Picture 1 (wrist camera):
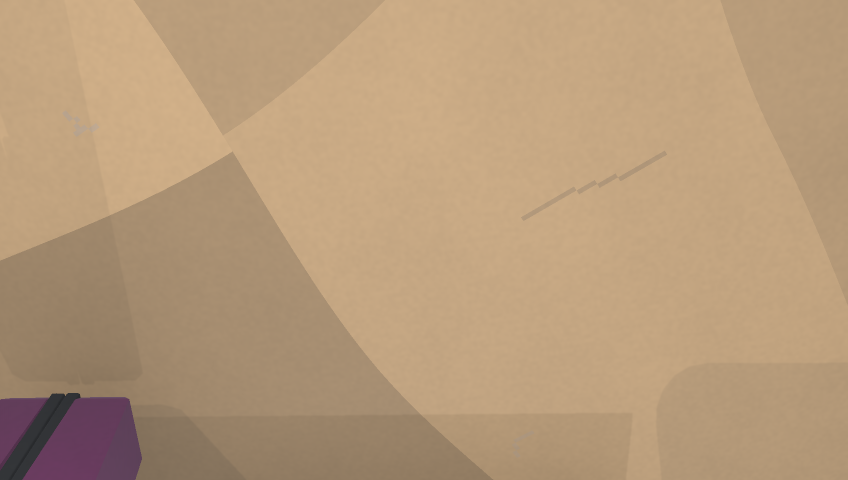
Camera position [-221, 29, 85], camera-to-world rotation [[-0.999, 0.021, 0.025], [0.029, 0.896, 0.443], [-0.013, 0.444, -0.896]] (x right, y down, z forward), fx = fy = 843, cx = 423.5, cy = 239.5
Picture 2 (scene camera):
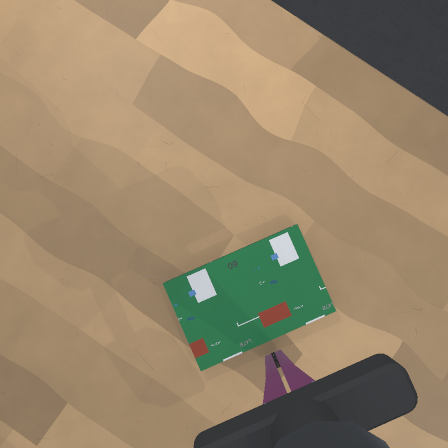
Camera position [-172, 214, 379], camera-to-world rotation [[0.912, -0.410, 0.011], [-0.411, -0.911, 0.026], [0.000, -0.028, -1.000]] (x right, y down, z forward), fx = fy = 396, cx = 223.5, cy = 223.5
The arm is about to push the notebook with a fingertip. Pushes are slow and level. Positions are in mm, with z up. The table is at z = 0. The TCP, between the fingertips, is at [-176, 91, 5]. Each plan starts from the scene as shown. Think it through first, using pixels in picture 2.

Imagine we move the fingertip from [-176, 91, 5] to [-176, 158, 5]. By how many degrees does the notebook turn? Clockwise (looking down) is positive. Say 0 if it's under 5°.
Center of mass: [249, 296]
Path: [274, 356] to [245, 291]
Looking along the push, its line passes 1 mm left of the center of mass.
That leaves almost no lever to turn it.
Answer: 0

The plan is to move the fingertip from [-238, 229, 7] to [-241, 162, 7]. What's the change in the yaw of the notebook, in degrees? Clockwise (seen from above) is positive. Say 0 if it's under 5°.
Center of mass: [249, 296]
Path: [153, 249] to [180, 316]
Looking along the push, its line passes 67 mm right of the center of mass.
Pushing on the right turns it counterclockwise.
Answer: -20

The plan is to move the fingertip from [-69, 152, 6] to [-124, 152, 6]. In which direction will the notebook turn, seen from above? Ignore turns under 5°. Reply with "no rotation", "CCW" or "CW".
Center of mass: [249, 296]
Path: [351, 250] to [298, 274]
The line of the push goes through the center of mass.
That leaves almost no lever to turn it.
Answer: no rotation
